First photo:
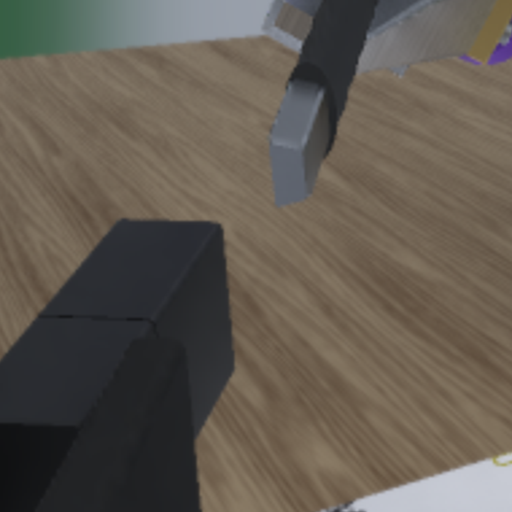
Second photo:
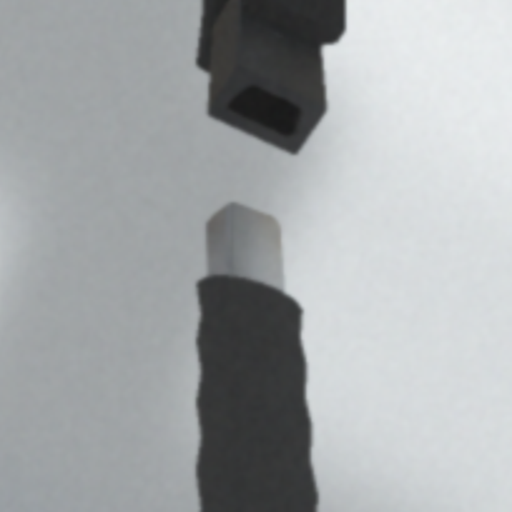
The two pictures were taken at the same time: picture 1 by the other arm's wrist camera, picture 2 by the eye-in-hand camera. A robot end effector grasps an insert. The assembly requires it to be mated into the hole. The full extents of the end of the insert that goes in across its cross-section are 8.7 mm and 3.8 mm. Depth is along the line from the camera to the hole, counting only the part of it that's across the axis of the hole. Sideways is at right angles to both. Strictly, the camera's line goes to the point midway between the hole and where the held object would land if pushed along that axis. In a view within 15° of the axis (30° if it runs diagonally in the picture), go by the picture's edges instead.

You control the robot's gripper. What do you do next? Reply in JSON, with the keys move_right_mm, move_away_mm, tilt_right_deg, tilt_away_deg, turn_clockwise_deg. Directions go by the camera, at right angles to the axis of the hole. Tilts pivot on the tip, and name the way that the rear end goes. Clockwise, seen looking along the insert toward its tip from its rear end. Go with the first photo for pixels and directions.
{"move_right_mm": -2.4, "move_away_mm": -2.2, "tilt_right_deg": 8, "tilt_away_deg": 2, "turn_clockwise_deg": 0}
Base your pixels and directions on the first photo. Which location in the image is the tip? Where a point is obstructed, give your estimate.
(288, 175)
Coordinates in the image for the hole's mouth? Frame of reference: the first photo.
(175, 297)
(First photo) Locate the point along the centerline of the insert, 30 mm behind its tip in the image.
(338, 35)
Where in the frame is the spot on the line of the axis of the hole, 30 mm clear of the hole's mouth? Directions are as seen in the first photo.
(290, 130)
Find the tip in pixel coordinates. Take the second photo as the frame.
(247, 218)
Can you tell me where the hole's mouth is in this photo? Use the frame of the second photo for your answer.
(267, 111)
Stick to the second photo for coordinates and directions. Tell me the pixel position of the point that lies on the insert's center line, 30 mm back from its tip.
(256, 443)
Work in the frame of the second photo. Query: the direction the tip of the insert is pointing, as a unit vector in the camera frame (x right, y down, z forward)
[-0.06, -0.61, 0.79]
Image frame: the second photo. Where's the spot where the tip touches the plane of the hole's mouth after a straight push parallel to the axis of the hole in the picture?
(248, 96)
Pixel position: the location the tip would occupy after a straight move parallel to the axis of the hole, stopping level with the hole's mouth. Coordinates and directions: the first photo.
(188, 332)
